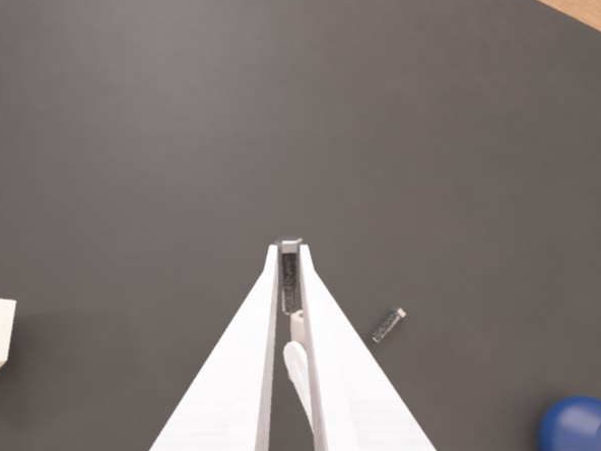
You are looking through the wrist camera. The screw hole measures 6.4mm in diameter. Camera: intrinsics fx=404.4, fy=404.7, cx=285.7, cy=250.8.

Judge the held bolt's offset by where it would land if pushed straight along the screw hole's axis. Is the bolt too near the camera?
Yes
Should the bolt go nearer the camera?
No
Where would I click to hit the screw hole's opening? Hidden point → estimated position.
(305, 315)
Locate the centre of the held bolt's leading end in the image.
(289, 311)
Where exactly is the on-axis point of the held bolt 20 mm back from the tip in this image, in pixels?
(288, 264)
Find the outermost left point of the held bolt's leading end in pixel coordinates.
(282, 311)
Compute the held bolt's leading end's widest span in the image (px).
14
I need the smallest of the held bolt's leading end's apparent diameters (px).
6
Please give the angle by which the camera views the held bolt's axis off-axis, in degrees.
66.4
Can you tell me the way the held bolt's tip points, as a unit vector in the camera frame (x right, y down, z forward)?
[0.01, 0.97, 0.26]
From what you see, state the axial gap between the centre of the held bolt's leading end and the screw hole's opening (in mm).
12.7
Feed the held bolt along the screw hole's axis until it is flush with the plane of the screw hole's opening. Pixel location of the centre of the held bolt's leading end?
(290, 340)
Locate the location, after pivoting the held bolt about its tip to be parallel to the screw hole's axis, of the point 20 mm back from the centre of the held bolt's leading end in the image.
(288, 264)
